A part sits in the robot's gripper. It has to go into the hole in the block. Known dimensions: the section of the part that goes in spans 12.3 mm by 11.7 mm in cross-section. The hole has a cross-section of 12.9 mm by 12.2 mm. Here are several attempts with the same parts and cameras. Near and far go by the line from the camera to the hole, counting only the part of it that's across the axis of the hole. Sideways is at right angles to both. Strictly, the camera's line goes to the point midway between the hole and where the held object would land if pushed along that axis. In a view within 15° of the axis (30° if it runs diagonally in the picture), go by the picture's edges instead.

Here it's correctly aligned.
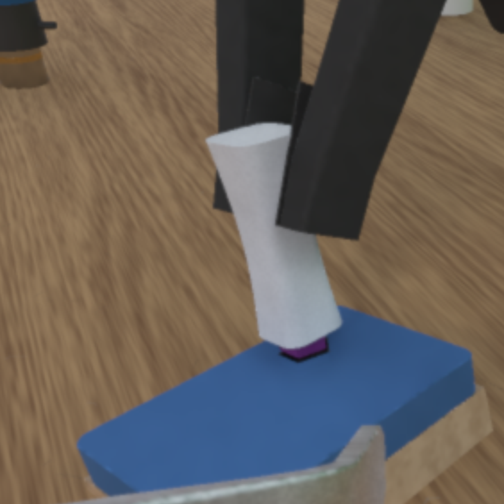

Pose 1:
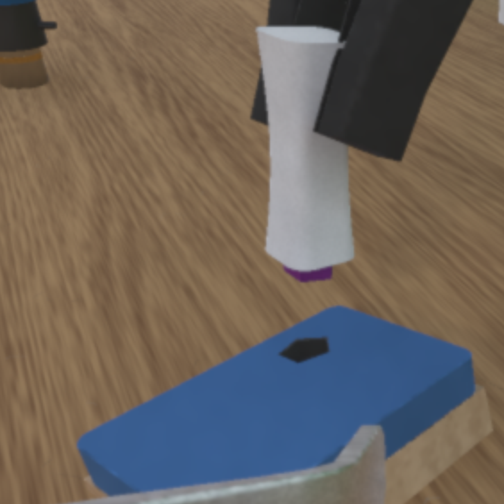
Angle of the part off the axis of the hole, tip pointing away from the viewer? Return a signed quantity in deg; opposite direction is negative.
4

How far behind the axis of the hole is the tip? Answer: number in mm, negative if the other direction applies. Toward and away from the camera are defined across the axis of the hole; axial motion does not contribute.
-3

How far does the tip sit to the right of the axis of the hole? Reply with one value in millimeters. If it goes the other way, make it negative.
5

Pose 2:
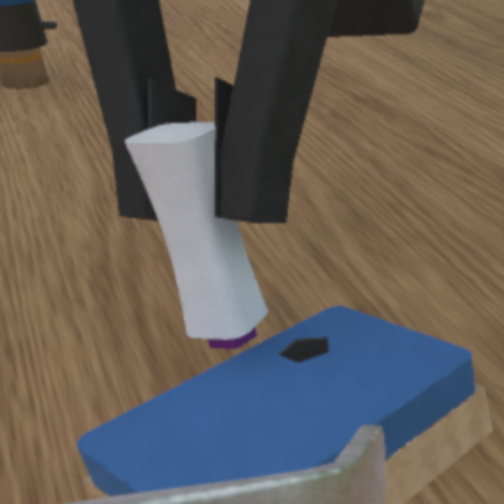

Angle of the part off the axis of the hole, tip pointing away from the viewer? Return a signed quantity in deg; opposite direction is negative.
1

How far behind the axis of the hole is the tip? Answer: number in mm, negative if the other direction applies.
12

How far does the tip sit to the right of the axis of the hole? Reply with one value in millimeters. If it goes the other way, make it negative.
-17

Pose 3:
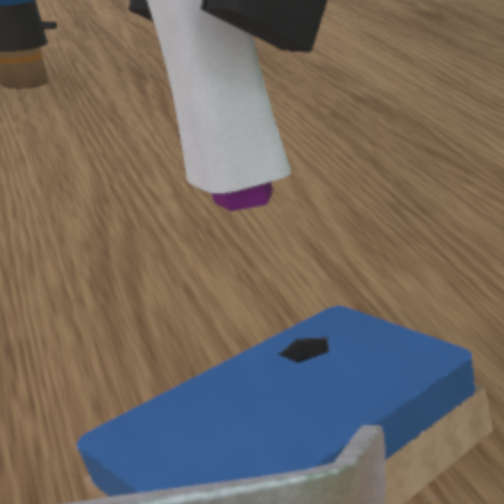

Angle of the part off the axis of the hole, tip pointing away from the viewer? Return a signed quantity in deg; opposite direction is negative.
1

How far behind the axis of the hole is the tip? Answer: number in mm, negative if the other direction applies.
-18

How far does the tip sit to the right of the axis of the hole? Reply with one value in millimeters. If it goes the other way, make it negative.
-5

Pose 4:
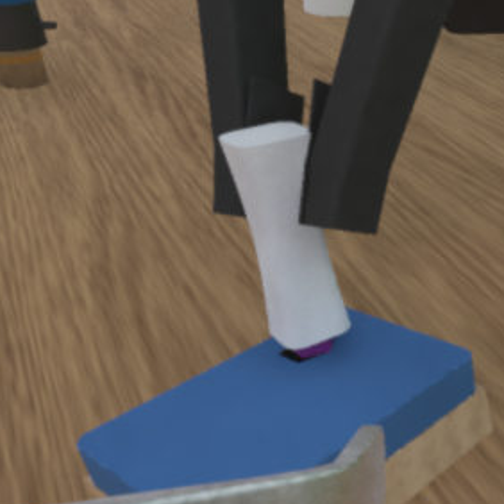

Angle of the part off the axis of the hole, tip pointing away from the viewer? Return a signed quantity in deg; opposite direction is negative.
1

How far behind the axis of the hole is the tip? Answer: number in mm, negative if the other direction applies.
-1

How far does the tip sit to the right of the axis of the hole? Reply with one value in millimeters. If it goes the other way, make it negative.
2

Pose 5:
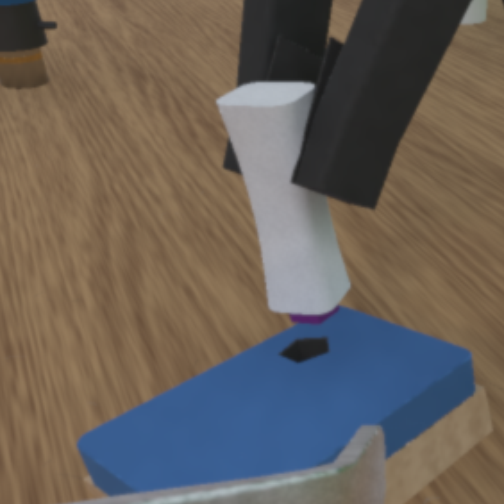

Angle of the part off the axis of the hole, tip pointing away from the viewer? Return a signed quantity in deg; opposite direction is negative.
5

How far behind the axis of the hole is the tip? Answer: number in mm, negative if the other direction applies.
-2

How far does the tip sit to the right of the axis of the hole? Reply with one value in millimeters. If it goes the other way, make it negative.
4

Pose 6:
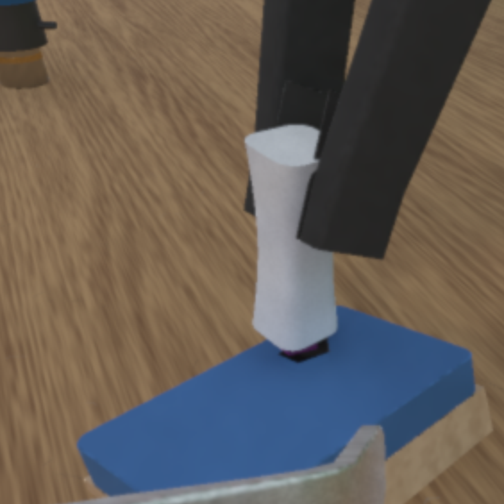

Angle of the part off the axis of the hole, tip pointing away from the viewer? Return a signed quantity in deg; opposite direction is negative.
13

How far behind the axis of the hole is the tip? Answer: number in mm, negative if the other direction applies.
2

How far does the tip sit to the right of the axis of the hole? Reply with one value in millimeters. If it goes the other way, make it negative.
-2

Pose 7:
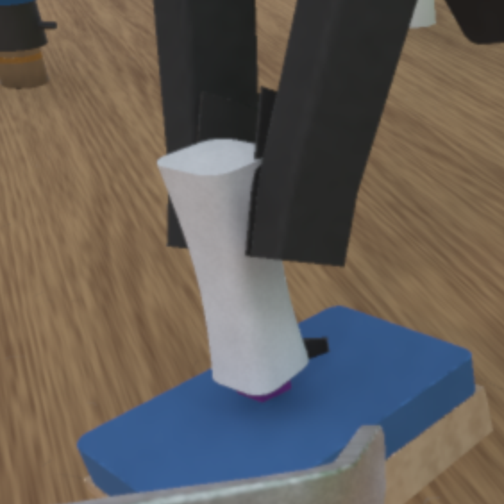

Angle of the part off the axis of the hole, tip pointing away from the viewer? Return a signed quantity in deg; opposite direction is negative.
5

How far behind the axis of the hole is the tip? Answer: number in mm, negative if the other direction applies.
-20

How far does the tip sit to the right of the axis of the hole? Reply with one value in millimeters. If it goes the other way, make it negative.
-11
